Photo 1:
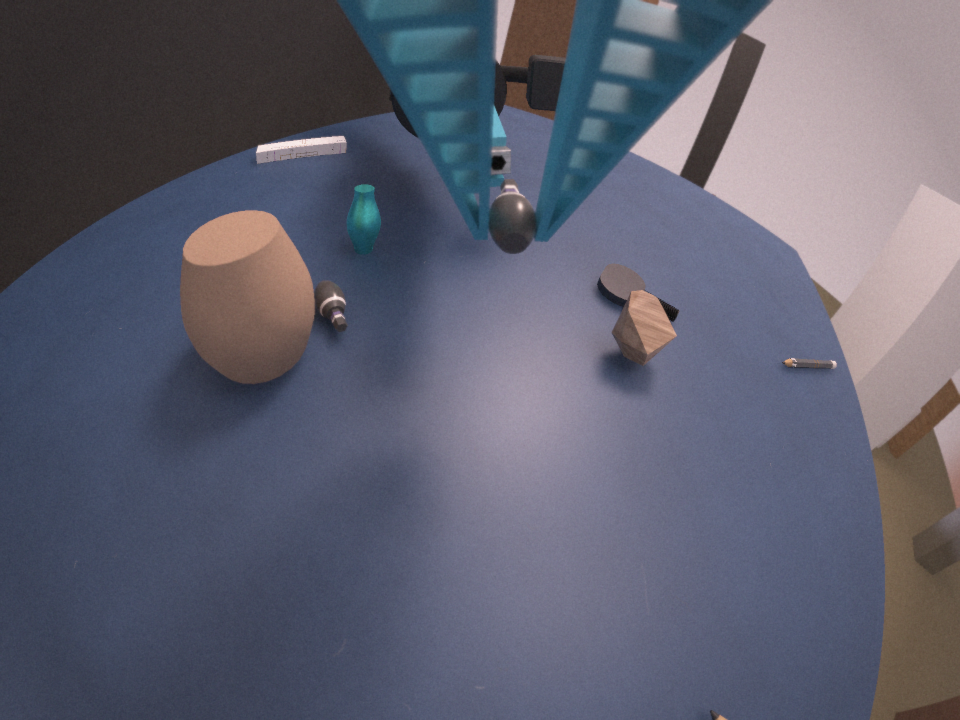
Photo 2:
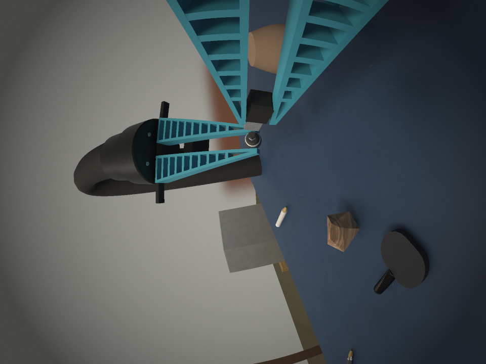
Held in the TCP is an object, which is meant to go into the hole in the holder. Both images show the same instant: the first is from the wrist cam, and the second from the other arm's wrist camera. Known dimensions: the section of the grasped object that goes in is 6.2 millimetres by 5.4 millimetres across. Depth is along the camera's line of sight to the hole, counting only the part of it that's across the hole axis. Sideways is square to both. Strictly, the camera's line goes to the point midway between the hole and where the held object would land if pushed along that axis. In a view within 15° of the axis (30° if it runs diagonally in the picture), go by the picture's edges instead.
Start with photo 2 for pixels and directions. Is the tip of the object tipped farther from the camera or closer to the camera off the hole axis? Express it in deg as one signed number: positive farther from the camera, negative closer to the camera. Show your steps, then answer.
Tip at (251, 134)
30 mm back along its center line: (253, 142)
If it were straight, that would be at (244, 149)
The difference has a component of 9.2 px farther from the camera
At about 0.96 px/mm, that's 9.2 / 0.96 = 9.6 mm
Its rear end leans asin(9.6 / 30) = 19° that way, so its tip points closer to the camera
Final answer: -19
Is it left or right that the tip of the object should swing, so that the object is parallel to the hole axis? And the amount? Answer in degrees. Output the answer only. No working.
right, 10°
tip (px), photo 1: (509, 184)
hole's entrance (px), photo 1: (497, 162)
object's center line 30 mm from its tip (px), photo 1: (513, 238)
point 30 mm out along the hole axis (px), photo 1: (521, 183)
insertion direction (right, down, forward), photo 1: [-0.21, -0.67, 0.71]
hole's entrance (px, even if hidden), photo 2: (250, 123)
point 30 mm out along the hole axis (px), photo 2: (242, 141)
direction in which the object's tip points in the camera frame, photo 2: [-0.11, 0.00, -0.99]
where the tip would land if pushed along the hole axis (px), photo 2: (256, 124)
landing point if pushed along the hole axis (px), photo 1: (497, 173)
